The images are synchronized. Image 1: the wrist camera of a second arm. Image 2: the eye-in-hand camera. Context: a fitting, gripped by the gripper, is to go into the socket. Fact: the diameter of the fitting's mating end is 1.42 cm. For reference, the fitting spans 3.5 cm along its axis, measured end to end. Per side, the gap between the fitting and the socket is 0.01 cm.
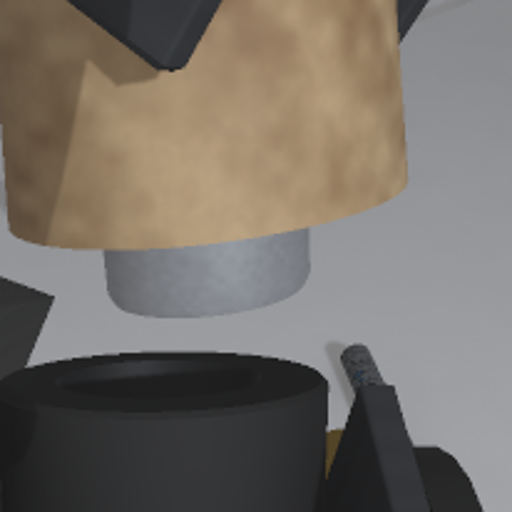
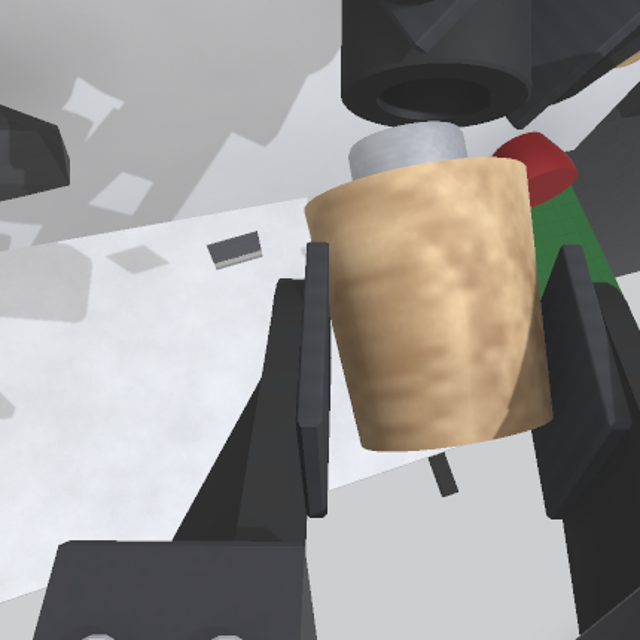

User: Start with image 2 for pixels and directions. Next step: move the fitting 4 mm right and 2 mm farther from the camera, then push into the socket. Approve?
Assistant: Not yet. Tilt the fitting's rear end 10° left, pivoting on its tip. Then make that move, and slide it straight in.
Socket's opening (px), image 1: (157, 377)
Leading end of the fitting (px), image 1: (207, 288)
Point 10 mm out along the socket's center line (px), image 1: (156, 233)
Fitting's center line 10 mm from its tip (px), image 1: (197, 144)
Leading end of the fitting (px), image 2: (404, 142)
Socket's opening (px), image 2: (434, 100)
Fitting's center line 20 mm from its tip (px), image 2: (433, 303)
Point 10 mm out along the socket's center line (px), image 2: (434, 179)
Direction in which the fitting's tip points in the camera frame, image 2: [-0.17, -0.98, 0.05]
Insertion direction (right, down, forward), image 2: [0.01, -1.00, 0.04]
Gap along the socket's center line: 6 mm
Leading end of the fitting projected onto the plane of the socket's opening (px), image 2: (405, 94)
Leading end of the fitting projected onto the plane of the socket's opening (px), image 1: (207, 370)
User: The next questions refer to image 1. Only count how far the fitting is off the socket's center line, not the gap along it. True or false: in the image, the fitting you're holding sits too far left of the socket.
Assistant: False
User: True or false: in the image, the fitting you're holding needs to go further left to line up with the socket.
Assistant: True
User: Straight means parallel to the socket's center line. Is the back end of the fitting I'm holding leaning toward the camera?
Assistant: Yes.
